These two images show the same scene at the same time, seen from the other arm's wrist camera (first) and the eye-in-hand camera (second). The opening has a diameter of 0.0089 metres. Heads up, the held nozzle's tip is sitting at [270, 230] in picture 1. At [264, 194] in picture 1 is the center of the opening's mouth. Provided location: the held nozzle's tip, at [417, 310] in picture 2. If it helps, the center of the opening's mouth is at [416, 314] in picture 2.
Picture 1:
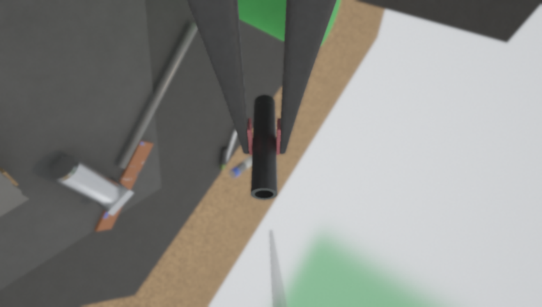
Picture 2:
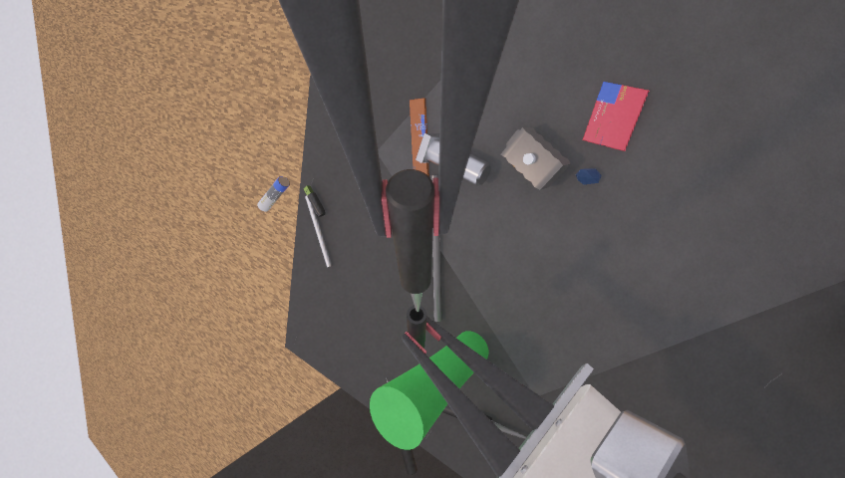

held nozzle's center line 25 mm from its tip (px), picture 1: [278, 297]
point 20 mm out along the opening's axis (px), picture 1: [263, 237]
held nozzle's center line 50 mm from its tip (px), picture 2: [415, 281]
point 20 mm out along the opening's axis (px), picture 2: [416, 301]
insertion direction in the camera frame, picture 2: [-0.01, 0.54, 0.84]
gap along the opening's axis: 18.0 mm
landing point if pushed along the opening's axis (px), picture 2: [417, 321]
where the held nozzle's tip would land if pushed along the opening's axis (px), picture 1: [270, 190]
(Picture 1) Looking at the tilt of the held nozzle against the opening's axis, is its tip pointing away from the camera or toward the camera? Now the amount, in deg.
away, 4 degrees
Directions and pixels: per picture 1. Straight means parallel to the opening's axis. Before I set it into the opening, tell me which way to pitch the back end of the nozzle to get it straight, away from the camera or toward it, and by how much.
Away from the camera by 4°
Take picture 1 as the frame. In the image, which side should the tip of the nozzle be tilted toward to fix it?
Right
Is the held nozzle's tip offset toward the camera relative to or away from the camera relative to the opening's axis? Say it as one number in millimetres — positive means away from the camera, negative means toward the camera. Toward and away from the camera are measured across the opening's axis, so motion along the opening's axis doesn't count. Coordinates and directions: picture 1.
-3.7
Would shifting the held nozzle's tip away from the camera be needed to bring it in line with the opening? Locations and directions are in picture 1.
yes
